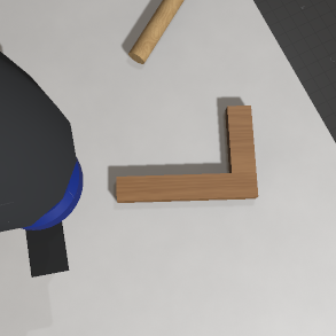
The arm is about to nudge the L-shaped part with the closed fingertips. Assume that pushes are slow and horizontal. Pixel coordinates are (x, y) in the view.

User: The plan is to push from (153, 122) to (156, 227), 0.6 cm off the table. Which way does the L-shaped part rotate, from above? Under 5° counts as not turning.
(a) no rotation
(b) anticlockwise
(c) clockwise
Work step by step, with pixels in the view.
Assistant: In the view, it goes mostly down.
The center of mass is at (204, 171).
The push's line passes left of the center of mass.
Pushing down, left of the center of mass, turns it counterclockwise.
Answer: b
